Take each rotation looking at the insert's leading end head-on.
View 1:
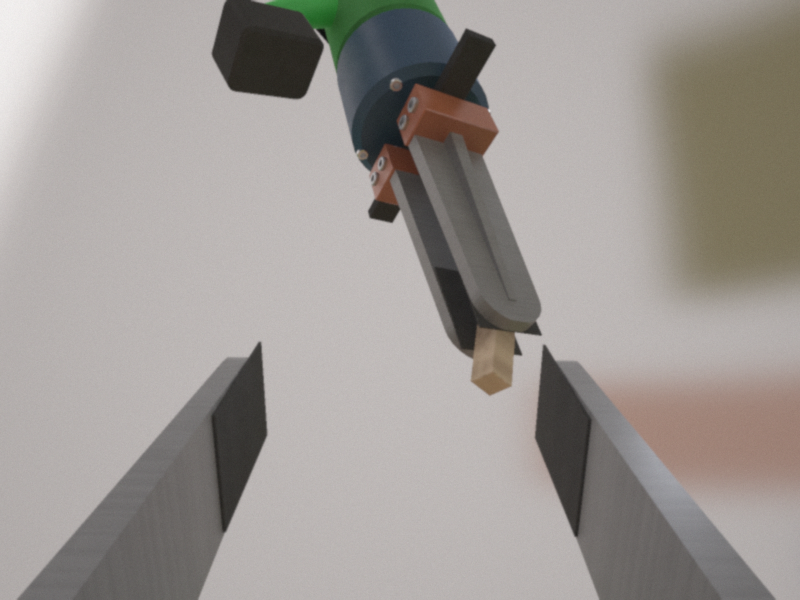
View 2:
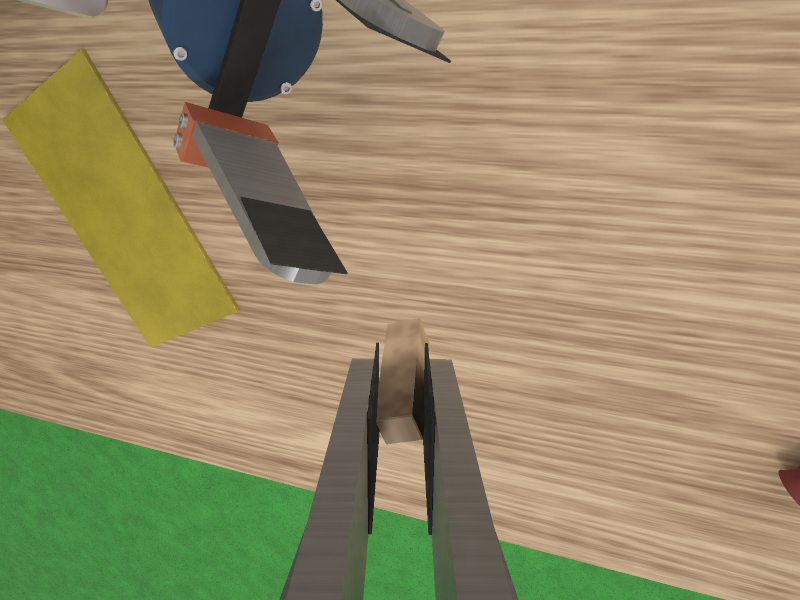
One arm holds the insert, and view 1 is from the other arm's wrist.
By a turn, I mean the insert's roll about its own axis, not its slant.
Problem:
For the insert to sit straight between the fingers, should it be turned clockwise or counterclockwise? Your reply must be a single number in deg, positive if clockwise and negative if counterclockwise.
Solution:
-17.8
